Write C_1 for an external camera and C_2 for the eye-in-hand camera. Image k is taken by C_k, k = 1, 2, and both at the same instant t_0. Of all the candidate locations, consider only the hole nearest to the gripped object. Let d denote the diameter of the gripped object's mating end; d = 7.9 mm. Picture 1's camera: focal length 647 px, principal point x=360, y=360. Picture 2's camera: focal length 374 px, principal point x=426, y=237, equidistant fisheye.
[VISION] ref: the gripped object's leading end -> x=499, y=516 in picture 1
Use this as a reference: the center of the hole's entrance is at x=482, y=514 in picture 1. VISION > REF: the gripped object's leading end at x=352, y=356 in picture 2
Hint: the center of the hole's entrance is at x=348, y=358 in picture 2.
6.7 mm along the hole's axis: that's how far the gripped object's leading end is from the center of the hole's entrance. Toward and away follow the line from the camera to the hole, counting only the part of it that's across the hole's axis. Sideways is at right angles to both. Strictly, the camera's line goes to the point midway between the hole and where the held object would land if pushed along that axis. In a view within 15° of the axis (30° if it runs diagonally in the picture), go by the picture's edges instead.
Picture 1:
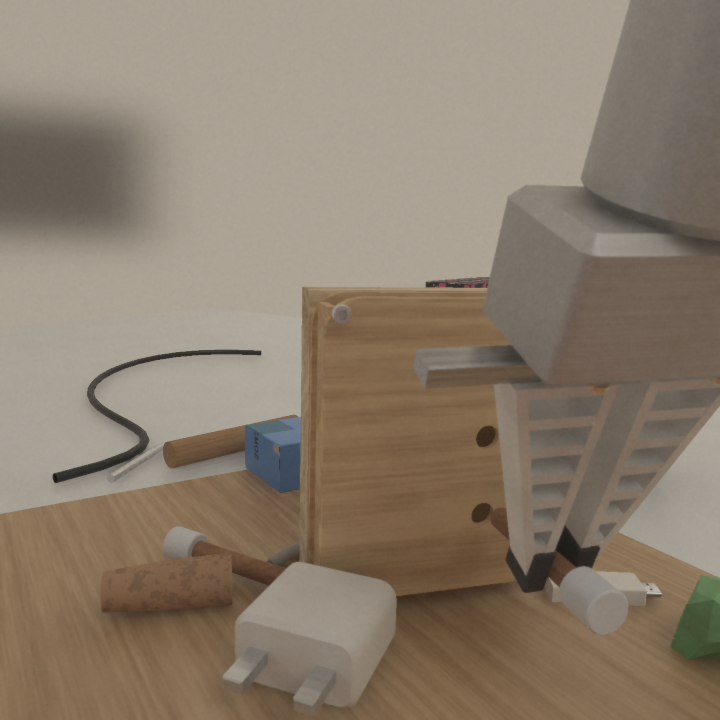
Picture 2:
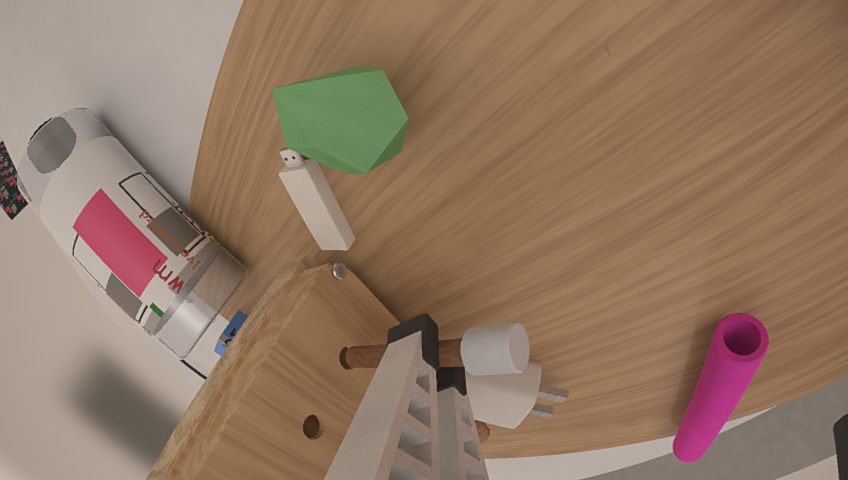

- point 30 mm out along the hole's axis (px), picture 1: x=523, y=552
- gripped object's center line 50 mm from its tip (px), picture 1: x=579, y=588
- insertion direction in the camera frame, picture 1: [-0.26, -0.19, 0.95]
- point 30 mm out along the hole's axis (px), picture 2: x=409, y=356
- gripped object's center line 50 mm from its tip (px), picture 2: x=475, y=351
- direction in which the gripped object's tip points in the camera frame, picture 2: [-0.78, 0.23, 0.58]
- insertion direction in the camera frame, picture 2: [-0.78, 0.23, 0.58]
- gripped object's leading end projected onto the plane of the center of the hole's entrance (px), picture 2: x=341, y=357
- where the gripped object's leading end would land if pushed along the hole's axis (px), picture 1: x=490, y=509
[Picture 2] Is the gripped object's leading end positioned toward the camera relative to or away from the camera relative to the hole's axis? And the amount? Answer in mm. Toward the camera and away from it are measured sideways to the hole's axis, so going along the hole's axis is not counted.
toward, 3.7 mm
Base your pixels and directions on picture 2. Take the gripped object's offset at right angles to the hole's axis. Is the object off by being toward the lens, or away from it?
Toward the lens, 3.7 mm.
